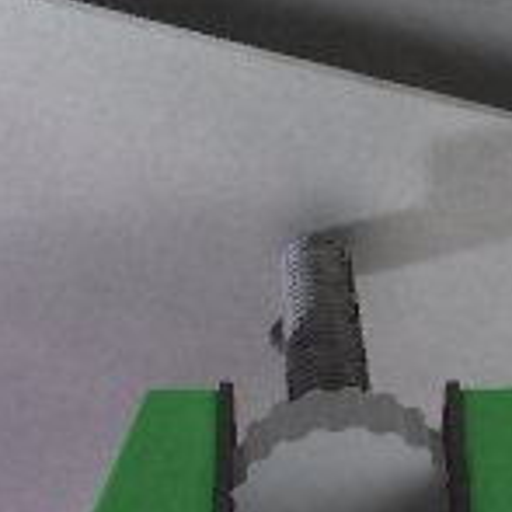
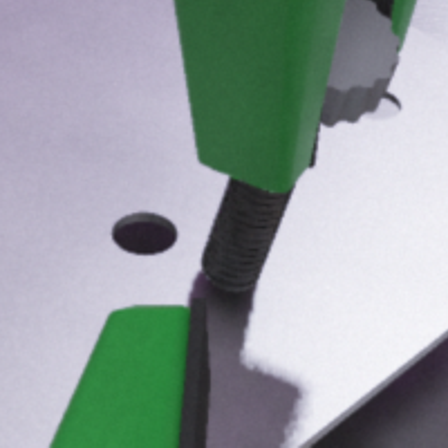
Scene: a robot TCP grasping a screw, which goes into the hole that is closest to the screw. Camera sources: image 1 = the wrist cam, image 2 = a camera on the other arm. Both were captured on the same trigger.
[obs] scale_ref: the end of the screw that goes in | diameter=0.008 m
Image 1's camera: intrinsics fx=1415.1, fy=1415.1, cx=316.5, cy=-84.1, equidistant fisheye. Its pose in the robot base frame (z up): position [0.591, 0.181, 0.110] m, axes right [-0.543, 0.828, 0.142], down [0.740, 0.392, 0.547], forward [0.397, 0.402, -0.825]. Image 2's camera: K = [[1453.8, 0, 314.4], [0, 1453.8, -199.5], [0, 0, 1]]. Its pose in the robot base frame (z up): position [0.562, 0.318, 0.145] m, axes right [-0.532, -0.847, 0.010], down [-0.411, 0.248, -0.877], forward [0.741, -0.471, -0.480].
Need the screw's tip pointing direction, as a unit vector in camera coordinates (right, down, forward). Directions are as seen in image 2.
[-0.28, 0.82, 0.49]
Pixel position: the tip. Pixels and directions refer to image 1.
(314, 264)
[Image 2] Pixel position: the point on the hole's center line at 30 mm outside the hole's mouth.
(161, 32)
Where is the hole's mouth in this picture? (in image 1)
(306, 336)
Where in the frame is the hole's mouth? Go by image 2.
(144, 233)
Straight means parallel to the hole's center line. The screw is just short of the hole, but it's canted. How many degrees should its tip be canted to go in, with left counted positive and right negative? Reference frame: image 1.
-3°
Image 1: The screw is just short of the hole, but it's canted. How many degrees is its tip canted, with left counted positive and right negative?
+3°
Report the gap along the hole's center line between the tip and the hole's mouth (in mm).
1 mm
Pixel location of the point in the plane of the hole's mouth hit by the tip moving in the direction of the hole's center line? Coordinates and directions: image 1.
(314, 257)
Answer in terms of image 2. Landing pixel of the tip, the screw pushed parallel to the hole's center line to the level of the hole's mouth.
(229, 273)
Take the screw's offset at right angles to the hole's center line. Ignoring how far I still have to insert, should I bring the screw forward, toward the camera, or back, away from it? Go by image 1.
I should bring it back.
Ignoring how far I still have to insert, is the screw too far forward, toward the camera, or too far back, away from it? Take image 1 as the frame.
It's too far forward.
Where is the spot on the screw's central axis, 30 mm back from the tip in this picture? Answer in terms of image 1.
(334, 440)
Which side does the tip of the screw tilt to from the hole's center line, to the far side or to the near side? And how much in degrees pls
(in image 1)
far side, 12°
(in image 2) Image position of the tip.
(230, 267)
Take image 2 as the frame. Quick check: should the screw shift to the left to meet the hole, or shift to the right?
It should shift to the left.
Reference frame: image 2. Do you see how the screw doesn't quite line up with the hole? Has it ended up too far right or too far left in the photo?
It's ended up too far right.
